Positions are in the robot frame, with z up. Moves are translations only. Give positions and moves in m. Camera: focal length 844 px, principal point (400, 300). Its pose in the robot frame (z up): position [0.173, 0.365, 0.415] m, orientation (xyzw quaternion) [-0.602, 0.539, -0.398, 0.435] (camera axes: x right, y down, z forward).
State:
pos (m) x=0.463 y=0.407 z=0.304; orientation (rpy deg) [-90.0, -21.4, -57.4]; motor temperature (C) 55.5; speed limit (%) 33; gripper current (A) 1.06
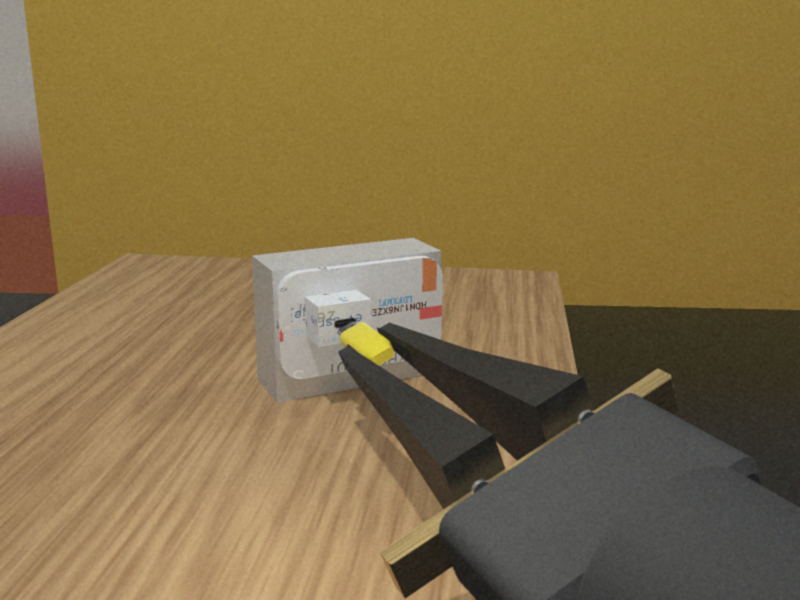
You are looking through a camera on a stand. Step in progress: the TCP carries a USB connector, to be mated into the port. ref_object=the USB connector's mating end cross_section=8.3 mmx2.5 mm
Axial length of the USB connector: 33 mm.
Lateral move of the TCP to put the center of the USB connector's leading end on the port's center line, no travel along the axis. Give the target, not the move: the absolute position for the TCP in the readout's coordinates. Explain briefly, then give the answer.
Now at x=0.463 y=0.407 z=0.304
Move by x=0.000 y=0.000 z=0.002
x: 0.463 + 0.000 = 0.463
y: 0.407 + 0.000 = 0.407
z: 0.304 + 0.002 = 0.306
So: x=0.463 y=0.407 z=0.306

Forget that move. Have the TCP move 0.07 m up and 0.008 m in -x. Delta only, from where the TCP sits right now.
x=-0.008 y=0.000 z=0.070

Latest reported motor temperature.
55.5 C
